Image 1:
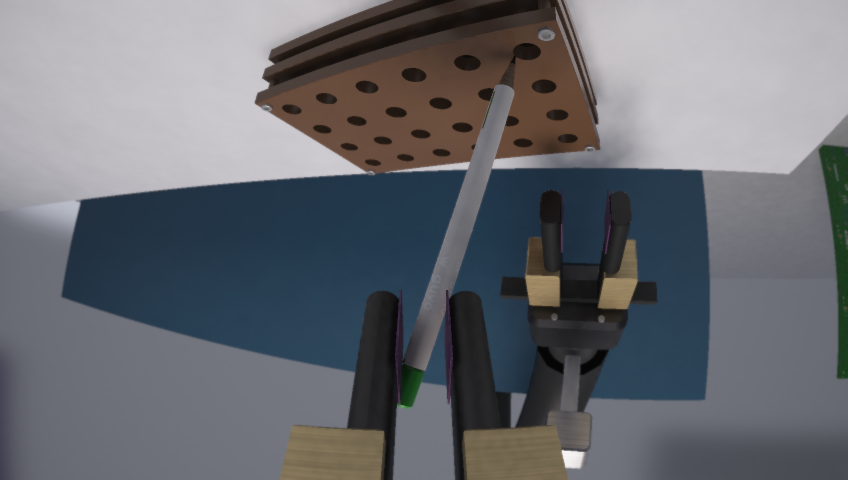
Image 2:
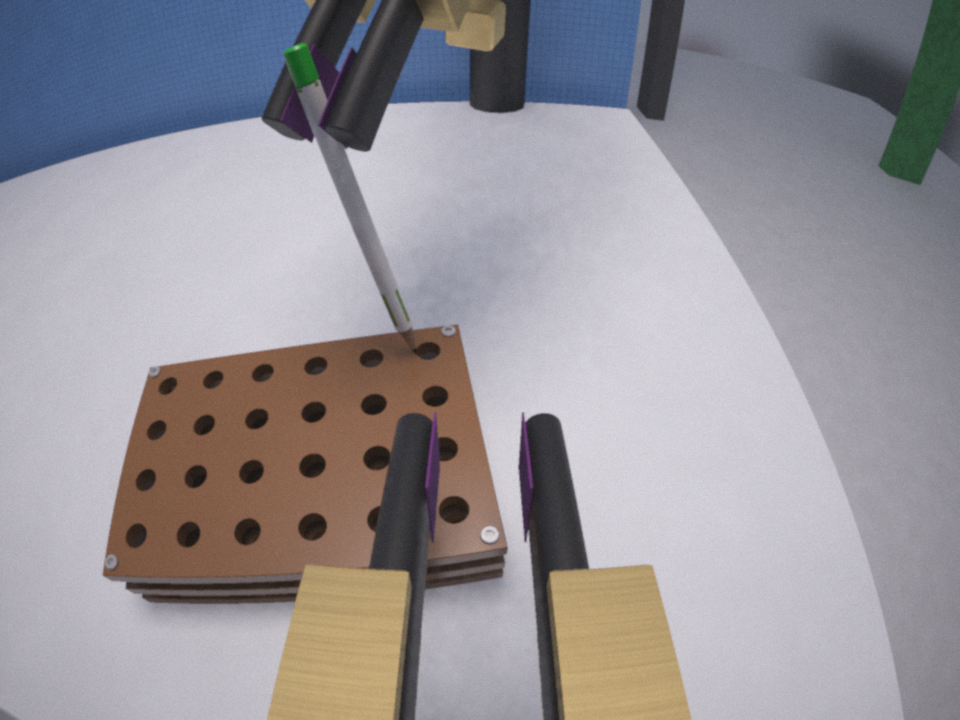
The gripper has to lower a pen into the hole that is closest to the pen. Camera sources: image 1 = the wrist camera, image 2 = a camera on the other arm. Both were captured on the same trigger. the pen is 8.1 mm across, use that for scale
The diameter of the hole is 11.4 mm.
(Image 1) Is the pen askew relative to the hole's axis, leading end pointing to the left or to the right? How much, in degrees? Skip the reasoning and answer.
right, 13°

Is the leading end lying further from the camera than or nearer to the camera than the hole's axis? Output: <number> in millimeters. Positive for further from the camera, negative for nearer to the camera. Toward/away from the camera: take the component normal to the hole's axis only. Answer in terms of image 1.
3.2
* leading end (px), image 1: (514, 56)
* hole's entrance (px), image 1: (526, 51)
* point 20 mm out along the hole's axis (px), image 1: (527, 92)
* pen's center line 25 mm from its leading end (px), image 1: (500, 104)
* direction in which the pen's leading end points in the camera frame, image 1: [0.32, -0.93, 0.20]
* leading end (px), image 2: (416, 354)
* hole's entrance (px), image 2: (428, 350)
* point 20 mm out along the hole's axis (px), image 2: (425, 319)
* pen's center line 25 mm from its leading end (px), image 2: (398, 313)
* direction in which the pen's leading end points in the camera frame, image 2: [0.21, 0.70, 0.69]
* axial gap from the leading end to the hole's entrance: 0.2 mm
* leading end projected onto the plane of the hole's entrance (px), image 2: (416, 354)
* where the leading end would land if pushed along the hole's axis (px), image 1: (514, 56)

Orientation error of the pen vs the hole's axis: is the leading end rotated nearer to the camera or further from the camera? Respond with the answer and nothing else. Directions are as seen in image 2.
nearer
